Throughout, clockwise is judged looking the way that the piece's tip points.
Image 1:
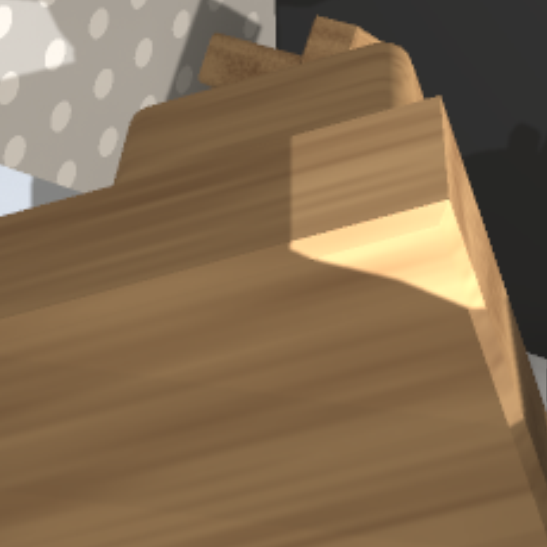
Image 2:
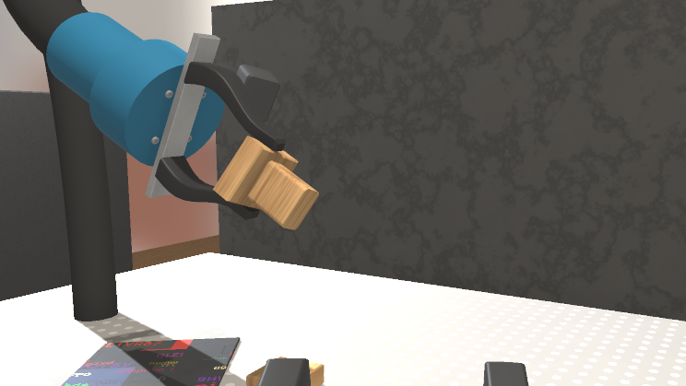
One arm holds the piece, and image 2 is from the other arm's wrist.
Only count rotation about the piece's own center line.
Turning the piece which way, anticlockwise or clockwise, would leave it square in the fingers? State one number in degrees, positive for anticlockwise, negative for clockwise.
-18.6
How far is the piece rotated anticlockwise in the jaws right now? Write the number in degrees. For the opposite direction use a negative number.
18.6
